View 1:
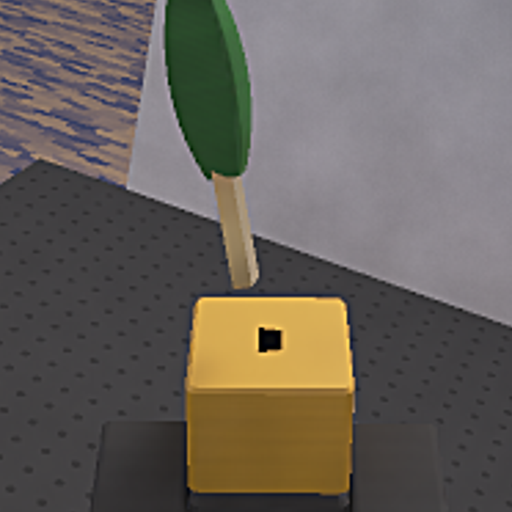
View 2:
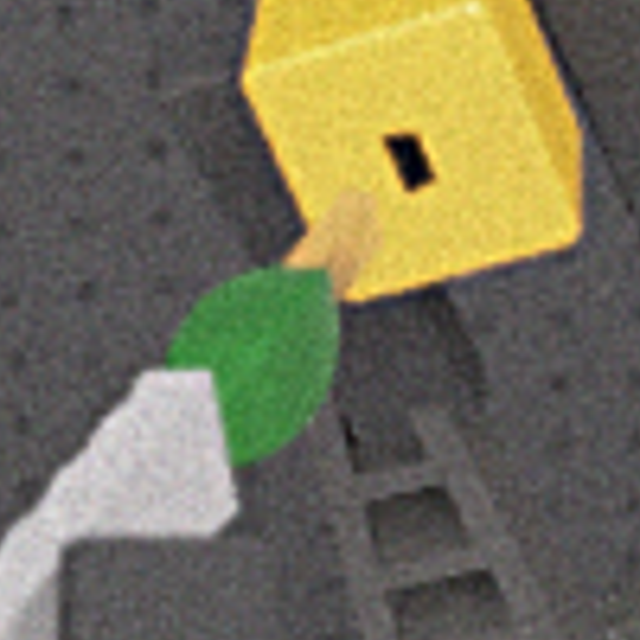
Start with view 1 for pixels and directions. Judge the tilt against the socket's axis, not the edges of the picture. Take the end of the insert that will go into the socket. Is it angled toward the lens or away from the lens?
Toward the lens
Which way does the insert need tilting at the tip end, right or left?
Left
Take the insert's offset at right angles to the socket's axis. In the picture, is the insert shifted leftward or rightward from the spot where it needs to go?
It's shifted leftward.
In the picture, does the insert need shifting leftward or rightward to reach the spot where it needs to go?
It needs shifting rightward.
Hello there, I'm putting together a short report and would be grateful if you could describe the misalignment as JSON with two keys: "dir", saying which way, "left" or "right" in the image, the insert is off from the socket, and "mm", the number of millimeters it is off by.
{"dir": "left", "mm": 2.2}
